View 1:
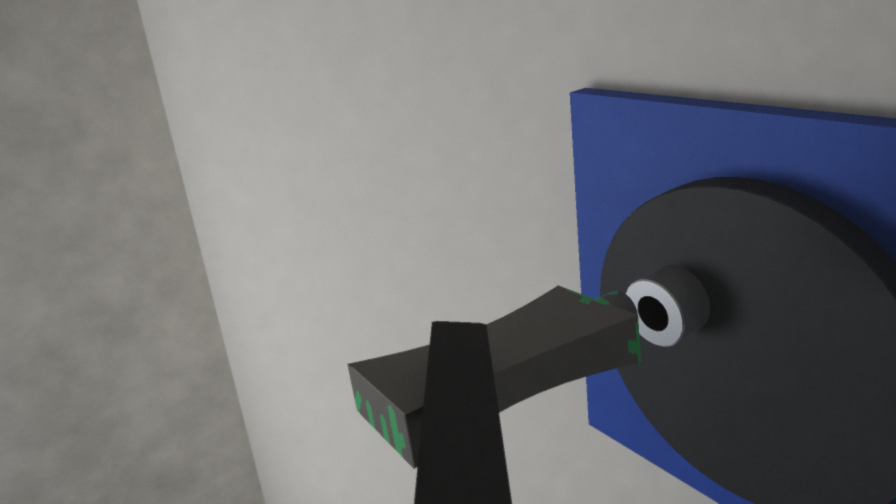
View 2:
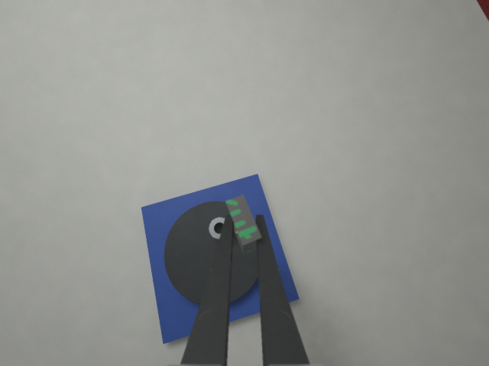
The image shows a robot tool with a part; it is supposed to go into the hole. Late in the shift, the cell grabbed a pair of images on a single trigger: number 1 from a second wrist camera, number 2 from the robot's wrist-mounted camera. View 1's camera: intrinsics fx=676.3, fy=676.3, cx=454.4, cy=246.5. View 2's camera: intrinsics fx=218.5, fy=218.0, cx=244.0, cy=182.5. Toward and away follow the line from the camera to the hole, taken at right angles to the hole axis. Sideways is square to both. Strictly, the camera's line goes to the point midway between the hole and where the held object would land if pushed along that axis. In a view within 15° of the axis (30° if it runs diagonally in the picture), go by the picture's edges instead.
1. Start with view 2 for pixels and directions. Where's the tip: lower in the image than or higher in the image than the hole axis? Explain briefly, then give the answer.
Tip at (243, 236), hole at (219, 228)
Gap along the axis ≈ 27.8 mm
Pushed straight in, it lands at (244, 238)
Its miss has a component of 10.1 px toward the bottom of the picture
Scale that way ≈ 1.17 px/mm
Offset = 10.1 / 1.17 = 8.6 mm
Final answer: lower

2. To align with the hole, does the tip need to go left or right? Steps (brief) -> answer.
Tip at (243, 236), hole at (219, 228)
Gap along the axis ≈ 27.8 mm
Pushed straight in, it lands at (244, 238)
Its miss has a component of 24.9 px right
Scale that way ≈ 1.14 px/mm
Offset = 24.9 / 1.14 = 21.8 mm
Final answer: left

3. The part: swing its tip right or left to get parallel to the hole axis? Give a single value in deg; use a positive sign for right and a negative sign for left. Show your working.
Tip at (243, 236)
50 mm back along its center line: (243, 222)
If it were straight, that would be at (241, 231)
The difference has a component of 1.6 px right
At about 1.88 px/mm, that's 1.6 / 1.88 = 0.9 mm
Its tail end leans asin(0.9 / 50) = 1° that way, so its tip points left
Final answer: 1

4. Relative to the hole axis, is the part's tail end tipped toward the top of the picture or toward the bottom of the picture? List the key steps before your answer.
Tip at (243, 236)
50 mm back along its center line: (243, 222)
If it were straight, that would be at (241, 231)
The difference has a component of 9.7 px toward the top of the picture
At about 1.91 px/mm, that's 9.7 / 1.91 = 5.1 mm
Its tail end leans asin(5.1 / 50) = 6° that way, so its tip points toward the bottom of the picture
Final answer: up
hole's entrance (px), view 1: (652, 313)
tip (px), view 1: (623, 310)
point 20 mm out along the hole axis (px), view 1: (600, 344)
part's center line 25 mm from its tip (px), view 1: (528, 349)
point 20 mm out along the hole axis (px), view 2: (216, 225)
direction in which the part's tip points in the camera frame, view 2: [0.00, 0.38, 0.92]
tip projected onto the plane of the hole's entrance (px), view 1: (702, 265)
